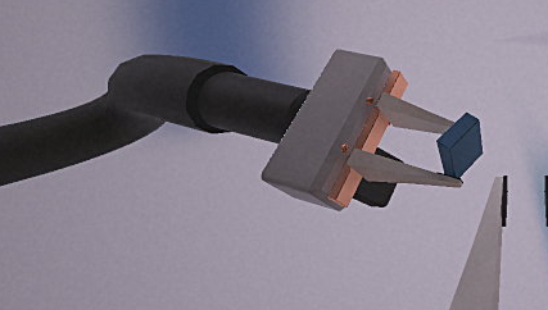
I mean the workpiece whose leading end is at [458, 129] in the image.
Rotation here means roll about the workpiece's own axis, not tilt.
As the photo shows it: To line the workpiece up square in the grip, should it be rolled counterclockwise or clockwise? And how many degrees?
counterclockwise, 18°
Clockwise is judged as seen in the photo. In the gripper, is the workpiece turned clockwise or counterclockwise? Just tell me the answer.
clockwise
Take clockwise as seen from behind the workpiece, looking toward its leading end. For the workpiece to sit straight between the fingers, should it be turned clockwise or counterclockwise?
clockwise
